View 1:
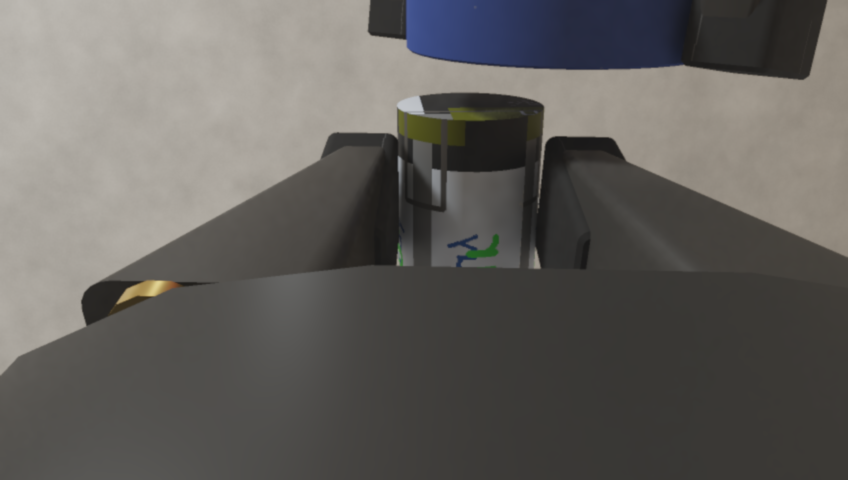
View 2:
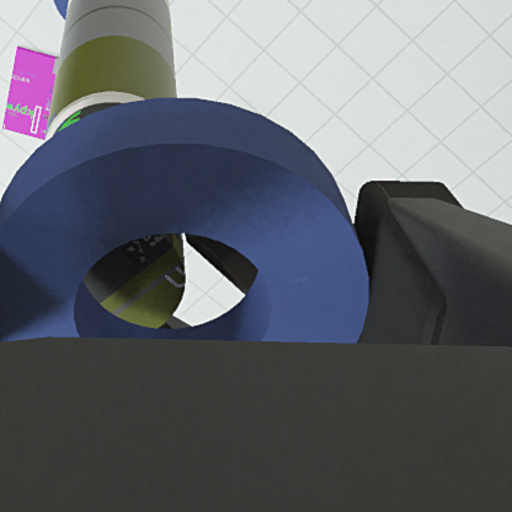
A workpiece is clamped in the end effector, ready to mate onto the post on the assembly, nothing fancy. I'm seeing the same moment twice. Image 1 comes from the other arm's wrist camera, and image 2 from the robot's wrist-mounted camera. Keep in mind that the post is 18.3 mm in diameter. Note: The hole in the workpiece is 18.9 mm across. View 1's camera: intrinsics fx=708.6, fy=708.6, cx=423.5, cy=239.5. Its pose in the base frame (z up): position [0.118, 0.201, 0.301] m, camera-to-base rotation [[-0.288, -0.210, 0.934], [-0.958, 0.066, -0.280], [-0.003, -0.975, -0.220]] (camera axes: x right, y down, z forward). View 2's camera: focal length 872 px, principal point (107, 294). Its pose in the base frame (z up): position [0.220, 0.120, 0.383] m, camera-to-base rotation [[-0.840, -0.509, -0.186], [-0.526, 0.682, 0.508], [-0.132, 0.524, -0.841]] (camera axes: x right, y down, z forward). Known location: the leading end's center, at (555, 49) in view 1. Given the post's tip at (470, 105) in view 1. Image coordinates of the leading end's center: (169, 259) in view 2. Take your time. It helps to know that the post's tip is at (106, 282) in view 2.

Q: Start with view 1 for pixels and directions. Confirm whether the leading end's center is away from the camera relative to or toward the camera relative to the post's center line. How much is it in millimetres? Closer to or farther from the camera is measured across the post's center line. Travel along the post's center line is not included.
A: away, 3.0 mm
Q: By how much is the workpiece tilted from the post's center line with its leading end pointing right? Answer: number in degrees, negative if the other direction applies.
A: 0
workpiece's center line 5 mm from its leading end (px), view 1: (558, 6)
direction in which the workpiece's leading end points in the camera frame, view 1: [0.00, 0.93, 0.37]
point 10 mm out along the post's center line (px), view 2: (103, 339)
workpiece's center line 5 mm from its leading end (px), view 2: (170, 289)
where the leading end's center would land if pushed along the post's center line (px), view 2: (167, 224)
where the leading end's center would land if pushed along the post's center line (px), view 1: (552, 102)
